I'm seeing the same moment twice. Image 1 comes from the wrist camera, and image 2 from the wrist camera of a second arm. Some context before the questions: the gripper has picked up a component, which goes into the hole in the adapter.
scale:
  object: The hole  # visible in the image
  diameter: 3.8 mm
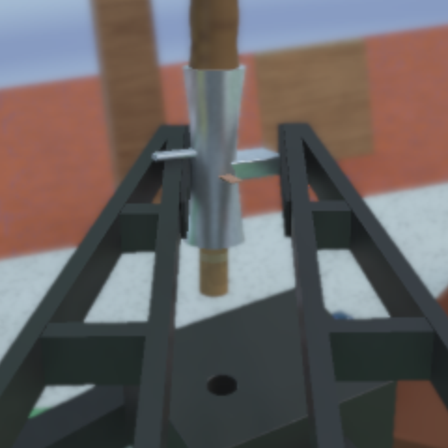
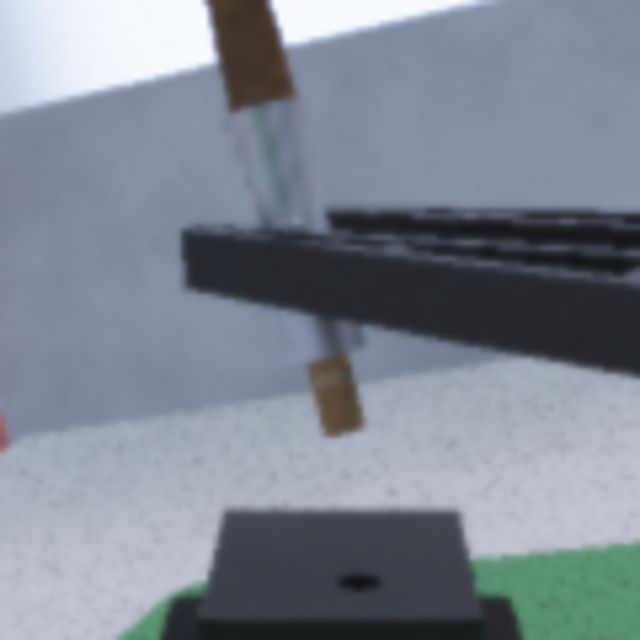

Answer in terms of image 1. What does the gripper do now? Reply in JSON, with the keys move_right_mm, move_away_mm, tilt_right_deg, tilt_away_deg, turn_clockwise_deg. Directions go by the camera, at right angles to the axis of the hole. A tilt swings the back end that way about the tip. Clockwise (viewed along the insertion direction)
{"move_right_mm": 0.7, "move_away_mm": -1.0, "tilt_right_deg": -1, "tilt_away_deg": -16, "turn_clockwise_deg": 0}

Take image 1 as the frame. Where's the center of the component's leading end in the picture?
(213, 292)

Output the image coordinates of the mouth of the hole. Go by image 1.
(222, 384)

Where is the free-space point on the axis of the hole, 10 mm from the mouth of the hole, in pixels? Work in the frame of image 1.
(220, 319)

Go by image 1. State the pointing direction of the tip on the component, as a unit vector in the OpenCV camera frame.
[0.00, 0.99, 0.14]

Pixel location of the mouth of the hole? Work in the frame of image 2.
(359, 582)

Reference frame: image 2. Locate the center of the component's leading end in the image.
(345, 432)

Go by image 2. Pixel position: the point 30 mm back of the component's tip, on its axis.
(257, 78)

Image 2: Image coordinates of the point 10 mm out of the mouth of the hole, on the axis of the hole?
(360, 469)

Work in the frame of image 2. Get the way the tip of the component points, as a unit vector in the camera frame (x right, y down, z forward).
[0.24, 0.97, -0.02]

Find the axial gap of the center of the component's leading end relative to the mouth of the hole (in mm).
13.3 mm

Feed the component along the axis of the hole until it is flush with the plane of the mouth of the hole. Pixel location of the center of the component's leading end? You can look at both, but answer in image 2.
(345, 582)

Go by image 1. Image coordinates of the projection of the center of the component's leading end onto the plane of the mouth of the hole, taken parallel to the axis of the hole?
(216, 379)

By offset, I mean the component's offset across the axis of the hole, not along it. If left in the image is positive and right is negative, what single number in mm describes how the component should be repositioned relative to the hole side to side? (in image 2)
-1.2 mm

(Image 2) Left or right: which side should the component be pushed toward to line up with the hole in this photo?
right
